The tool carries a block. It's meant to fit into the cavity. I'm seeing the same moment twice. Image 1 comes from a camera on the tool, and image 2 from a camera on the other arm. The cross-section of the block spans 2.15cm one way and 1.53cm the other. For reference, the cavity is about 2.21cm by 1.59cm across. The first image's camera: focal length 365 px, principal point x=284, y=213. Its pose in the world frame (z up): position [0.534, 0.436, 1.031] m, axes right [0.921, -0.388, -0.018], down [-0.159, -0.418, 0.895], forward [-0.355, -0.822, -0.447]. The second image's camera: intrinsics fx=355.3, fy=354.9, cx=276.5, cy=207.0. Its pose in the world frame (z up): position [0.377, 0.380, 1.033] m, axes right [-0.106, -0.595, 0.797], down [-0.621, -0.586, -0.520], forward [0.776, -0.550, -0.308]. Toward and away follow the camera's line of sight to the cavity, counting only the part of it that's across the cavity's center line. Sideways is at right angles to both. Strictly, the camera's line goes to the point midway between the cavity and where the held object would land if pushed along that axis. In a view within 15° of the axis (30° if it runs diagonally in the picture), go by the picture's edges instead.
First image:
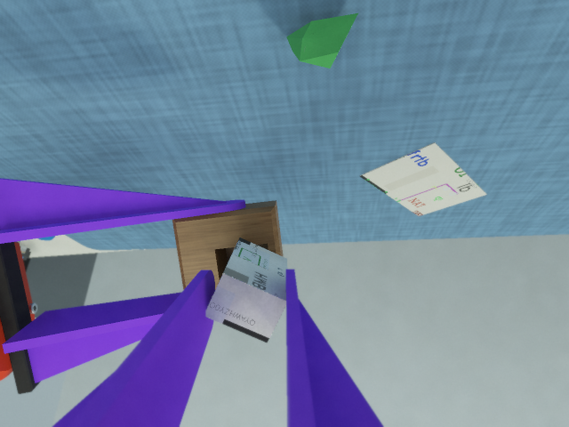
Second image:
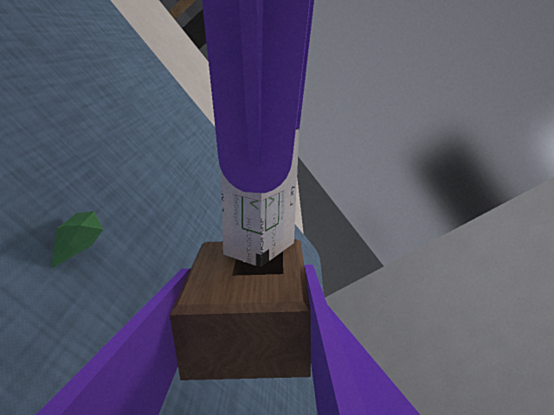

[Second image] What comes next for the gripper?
Swing the block's back end 3° to the left, pivoting on its tip. Turn it 32° anticlockwise, as seen from its back end. Shift the block 5.3 mm nearer to the camera. Then slide it straight in.
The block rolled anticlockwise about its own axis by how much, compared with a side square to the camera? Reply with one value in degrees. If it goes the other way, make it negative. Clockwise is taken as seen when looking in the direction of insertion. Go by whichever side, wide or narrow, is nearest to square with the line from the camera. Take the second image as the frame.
-34
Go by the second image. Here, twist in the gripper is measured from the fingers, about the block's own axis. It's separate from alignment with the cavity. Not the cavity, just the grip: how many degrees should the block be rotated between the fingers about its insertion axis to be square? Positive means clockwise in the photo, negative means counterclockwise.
-26°
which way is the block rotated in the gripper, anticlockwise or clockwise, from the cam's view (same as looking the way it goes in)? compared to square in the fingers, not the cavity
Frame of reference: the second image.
clockwise
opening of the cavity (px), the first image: x=243, y=264
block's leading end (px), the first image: x=255, y=263
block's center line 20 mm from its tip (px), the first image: x=251, y=282
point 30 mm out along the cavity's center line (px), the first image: x=233, y=289
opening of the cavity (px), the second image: x=259, y=257
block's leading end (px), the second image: x=259, y=248
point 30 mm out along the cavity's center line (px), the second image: x=254, y=171
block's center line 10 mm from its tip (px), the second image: x=260, y=222
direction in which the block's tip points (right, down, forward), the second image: [-0.03, 0.94, 0.34]
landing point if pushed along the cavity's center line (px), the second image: x=260, y=250
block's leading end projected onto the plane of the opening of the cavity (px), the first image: x=256, y=263
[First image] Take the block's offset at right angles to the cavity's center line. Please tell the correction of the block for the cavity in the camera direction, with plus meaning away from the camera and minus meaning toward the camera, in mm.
+2.5 mm
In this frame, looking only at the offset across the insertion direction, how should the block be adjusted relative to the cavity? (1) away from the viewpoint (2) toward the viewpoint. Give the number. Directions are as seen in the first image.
1
